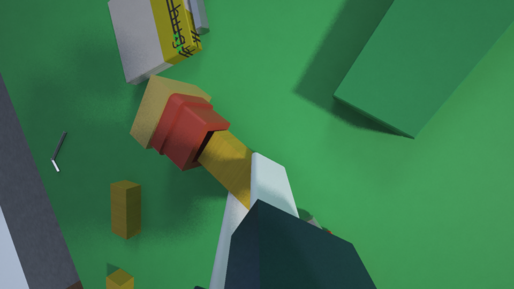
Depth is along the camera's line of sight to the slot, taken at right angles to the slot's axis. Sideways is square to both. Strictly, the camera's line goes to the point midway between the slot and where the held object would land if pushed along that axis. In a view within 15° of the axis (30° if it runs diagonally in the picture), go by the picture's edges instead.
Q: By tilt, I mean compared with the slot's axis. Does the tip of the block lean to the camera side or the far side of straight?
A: It leans to the camera side, by 3°.

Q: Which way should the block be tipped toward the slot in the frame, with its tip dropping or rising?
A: dropping

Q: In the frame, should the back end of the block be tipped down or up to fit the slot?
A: up

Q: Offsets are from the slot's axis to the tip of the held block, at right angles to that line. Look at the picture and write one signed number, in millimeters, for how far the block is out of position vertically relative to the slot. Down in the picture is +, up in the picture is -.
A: -2.6 mm

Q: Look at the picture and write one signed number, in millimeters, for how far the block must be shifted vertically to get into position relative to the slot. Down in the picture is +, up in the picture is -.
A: +2.6 mm
